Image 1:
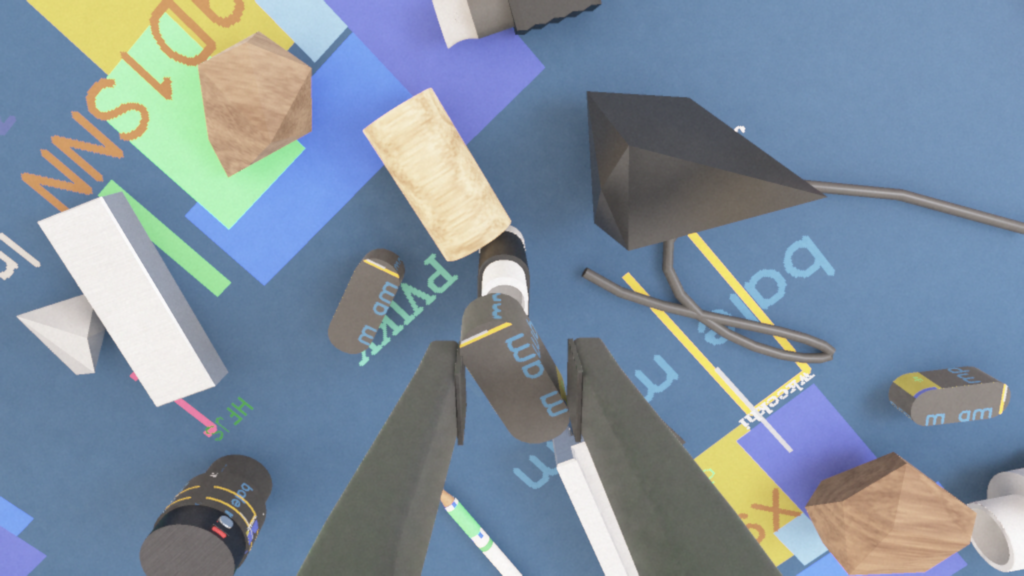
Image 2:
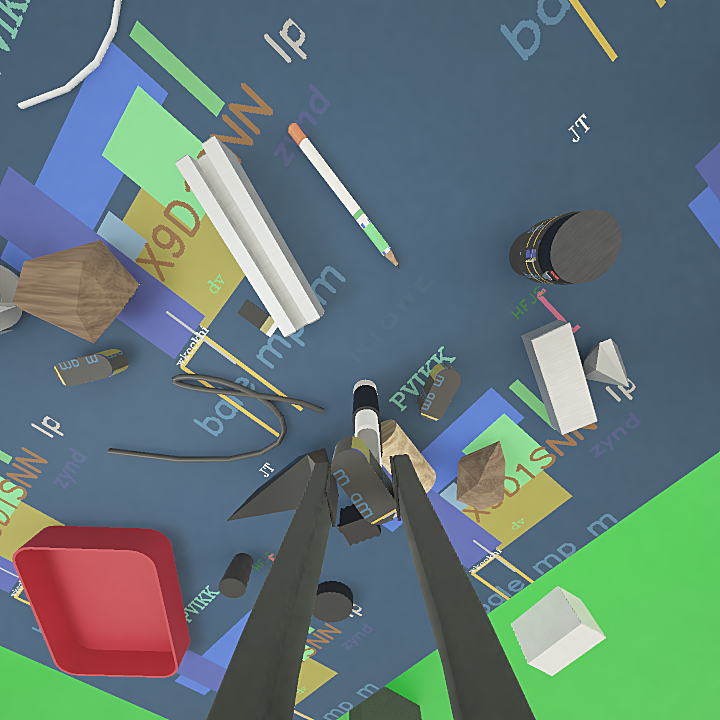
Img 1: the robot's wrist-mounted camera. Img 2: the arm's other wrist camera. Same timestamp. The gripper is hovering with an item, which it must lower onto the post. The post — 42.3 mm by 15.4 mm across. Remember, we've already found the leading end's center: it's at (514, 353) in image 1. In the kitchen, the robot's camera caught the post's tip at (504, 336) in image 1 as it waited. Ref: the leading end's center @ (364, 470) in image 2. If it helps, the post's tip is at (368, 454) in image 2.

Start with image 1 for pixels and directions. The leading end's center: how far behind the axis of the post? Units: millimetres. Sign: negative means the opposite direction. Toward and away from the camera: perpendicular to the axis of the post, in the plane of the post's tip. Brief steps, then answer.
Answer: Image 1: leading end at (514, 353), post at (504, 336)
Image 2: leading end at (364, 470), post at (368, 454)
Let g be the gap along the axis, d the offset away from image 1's camera, and s the offset to the right in image 1
s ≈ 3.2 mm
In image 1 it looks 5.6 mm out along the axis: 0.39 g + 0.92 d - 0.02 s = 5.6
In image 2 it looks 9.1 mm out along the axis: 0.58 g - 0.81 d + 0.09 s = 9.1
Solving: g = 14.9 mm, d = -0.2 mm
Final answer: -0.2
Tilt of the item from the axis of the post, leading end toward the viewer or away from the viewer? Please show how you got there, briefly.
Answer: If it were straight, the item would be seen about 25° from end-on
It's seen about 34° from end-on
Its tail end leans 34 - 25 = 9° away from the viewer, so its leading end points toward the viewer
Final answer: toward
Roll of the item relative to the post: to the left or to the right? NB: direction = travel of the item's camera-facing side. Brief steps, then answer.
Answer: Across its leading end, its midline runs from (487, 365) to (542, 341)
Matched to the post, that would run from (483, 353) to (545, 353)
So it's rolled about 28° to the left
Final answer: left
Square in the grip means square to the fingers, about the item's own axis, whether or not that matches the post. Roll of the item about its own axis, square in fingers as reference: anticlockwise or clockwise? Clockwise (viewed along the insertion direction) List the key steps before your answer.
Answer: Across its leading end, its midline runs from (487, 365) to (542, 341)
Square in the fingers, that would run from (483, 354) to (545, 352)
So it's rolled about 26° anticlockwise
Final answer: anticlockwise
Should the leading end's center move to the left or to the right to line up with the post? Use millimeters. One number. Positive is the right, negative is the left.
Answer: -3.2
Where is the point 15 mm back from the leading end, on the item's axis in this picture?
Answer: (516, 381)
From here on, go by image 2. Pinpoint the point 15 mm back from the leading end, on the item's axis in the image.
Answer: (364, 485)
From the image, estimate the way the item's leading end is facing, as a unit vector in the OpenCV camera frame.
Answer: [0.02, -0.15, 0.99]
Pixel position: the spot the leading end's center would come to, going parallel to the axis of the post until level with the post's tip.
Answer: (363, 455)
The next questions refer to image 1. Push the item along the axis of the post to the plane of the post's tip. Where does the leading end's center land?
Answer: (513, 335)
